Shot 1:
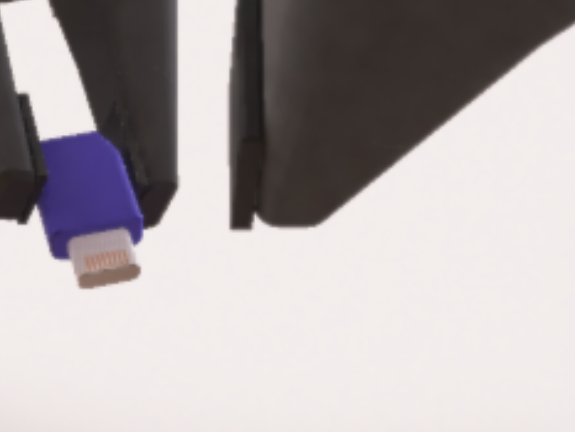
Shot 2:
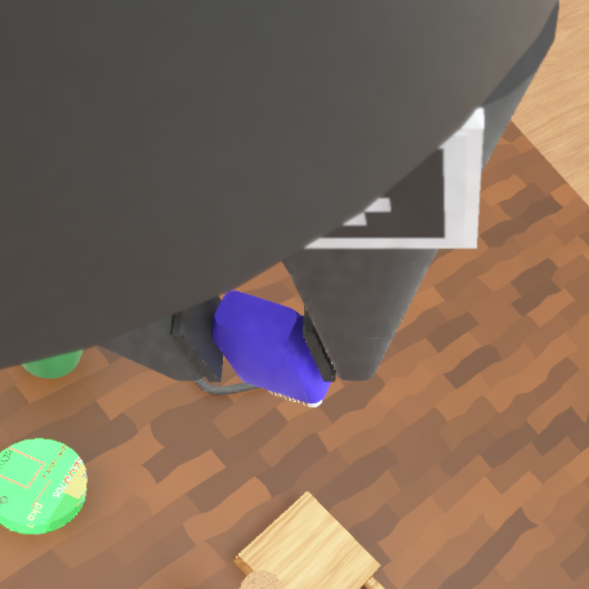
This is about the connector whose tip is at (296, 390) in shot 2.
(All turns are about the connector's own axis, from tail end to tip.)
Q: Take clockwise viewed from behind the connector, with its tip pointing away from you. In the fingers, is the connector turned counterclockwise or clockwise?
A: Clockwise
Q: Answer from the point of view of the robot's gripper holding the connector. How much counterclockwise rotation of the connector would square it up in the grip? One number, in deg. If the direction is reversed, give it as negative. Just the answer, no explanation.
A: 19
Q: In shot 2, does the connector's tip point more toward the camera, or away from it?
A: Away
